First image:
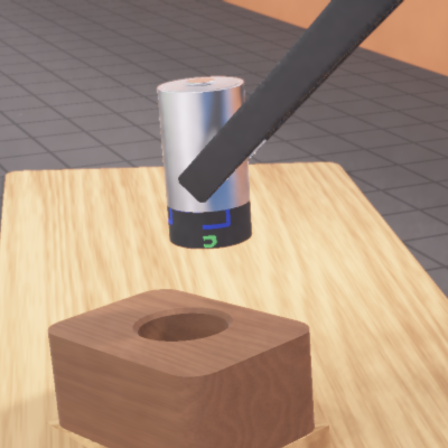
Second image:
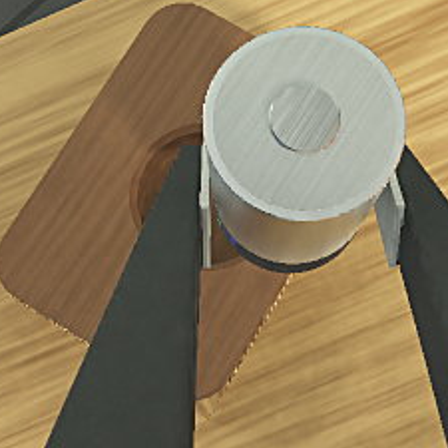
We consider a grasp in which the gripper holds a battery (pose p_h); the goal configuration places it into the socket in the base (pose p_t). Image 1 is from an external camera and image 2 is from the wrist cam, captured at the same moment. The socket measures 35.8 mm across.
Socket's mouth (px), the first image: [182, 323]
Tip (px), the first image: [210, 237]
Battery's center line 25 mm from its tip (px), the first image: [206, 176]
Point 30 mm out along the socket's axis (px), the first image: [176, 250]
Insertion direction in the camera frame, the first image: [0.09, 0.95, 0.31]
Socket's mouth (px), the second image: [205, 195]
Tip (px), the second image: [288, 201]
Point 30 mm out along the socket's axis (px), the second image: [202, 164]
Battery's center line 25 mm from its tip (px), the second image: [293, 174]
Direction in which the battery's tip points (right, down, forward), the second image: [0.03, 0.22, 0.97]
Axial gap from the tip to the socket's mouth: 29.7 mm
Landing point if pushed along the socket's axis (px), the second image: [280, 227]
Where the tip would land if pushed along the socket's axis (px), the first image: [216, 308]

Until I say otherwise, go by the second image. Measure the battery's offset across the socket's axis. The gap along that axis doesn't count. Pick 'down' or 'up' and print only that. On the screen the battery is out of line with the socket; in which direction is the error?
down

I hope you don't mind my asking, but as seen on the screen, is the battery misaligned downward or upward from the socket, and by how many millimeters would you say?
Downward, 8.5 mm

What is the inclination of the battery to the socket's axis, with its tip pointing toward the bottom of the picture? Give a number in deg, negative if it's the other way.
-1

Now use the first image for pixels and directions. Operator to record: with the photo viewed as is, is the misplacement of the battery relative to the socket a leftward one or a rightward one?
Rightward
